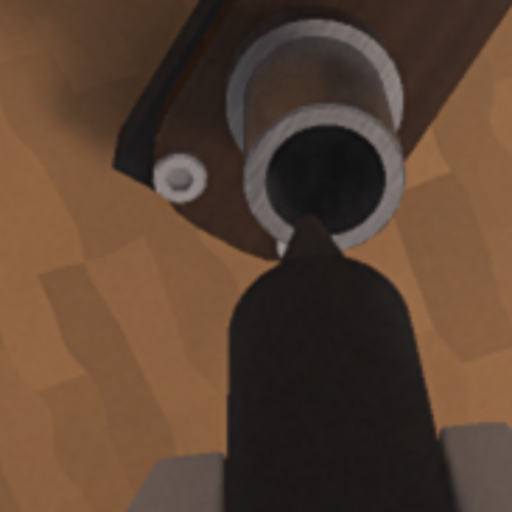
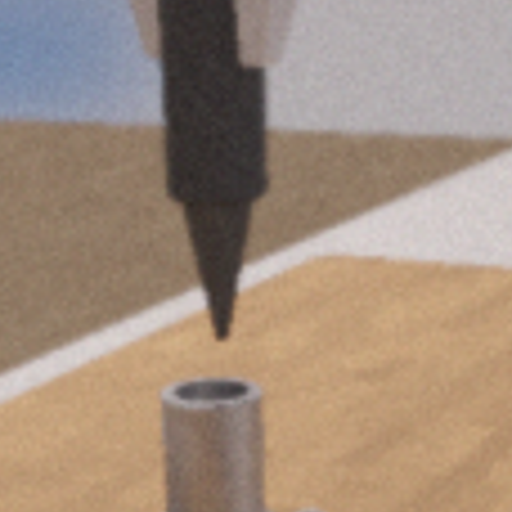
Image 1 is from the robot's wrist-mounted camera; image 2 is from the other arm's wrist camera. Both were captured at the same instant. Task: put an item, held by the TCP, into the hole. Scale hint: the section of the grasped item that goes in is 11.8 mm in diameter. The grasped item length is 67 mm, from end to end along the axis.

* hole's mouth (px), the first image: [325, 181]
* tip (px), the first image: [308, 225]
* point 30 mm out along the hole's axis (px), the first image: [344, 313]
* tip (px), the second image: [222, 339]
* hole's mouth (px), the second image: [211, 390]
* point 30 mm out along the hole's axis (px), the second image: [204, 207]
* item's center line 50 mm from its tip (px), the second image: [211, 12]
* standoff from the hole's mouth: 9.0 mm
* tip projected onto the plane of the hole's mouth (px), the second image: [224, 392]
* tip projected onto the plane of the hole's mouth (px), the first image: [304, 189]

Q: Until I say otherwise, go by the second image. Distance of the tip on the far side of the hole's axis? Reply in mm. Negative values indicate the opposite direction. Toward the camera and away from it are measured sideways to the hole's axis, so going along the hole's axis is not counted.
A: -1.1

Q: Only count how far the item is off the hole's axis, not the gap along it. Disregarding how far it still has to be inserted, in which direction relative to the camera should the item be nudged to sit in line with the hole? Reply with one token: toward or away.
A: away
